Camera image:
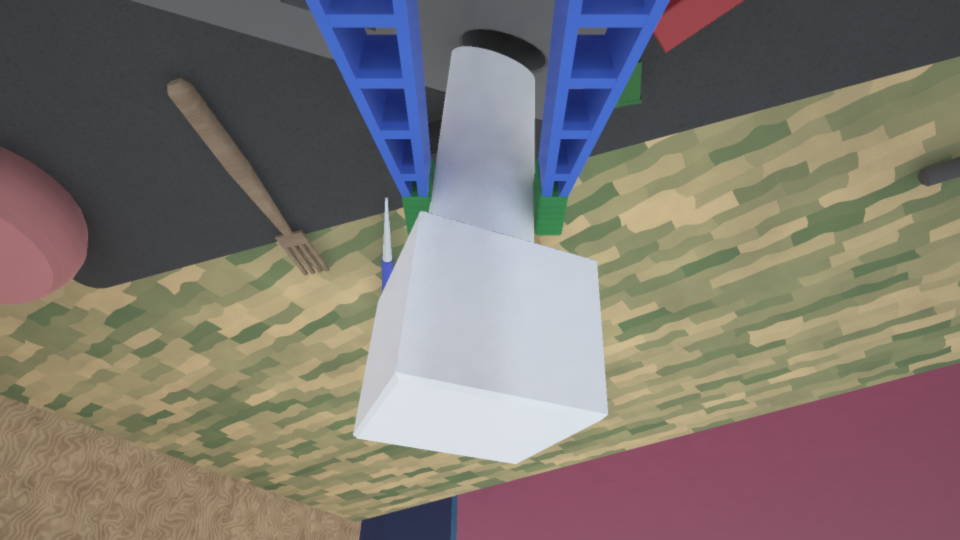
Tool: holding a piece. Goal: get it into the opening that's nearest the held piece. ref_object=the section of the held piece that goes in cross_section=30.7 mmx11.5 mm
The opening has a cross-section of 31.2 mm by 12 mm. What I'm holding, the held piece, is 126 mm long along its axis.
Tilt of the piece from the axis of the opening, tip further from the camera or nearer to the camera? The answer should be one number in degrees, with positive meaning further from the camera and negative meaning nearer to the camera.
-8
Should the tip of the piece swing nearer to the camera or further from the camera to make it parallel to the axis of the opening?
further
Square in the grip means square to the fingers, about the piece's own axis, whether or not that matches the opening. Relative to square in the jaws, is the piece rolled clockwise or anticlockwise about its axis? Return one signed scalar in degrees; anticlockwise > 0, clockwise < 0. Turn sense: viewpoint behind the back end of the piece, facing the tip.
-21
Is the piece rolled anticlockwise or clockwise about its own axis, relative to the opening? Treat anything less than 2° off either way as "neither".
clockwise
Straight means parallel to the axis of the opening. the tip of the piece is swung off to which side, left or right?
right
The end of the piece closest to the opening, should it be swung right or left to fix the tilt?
It should be swung left.
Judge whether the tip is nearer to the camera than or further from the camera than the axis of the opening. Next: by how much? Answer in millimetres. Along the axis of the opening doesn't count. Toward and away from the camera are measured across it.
further, 2.6 mm
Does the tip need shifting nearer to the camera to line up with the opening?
yes
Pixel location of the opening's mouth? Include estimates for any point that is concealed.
(504, 51)
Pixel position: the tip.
(494, 65)
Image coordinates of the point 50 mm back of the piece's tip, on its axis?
(486, 171)
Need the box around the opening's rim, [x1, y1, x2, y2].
[461, 30, 546, 71]
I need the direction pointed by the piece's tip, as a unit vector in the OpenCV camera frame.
[0.06, -0.83, 0.55]
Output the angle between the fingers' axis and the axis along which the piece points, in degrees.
95°
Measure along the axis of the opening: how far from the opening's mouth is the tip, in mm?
4.5 mm
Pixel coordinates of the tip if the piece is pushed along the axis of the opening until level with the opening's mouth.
(493, 59)
